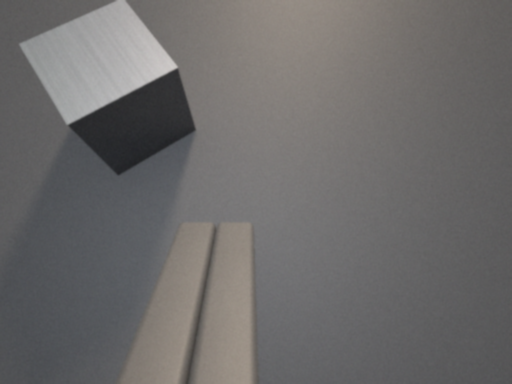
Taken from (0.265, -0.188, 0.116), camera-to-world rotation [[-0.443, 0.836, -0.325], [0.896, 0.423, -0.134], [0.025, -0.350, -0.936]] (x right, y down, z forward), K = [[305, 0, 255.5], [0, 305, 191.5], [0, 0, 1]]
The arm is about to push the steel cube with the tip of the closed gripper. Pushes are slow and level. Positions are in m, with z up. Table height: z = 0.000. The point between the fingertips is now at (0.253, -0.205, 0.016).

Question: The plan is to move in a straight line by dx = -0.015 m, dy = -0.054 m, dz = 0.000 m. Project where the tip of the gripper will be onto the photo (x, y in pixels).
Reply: (108, 142)

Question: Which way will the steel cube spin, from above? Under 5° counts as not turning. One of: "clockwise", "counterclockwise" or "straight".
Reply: clockwise

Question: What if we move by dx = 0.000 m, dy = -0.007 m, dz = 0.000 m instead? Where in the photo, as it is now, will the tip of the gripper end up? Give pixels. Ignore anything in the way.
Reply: (199, 235)
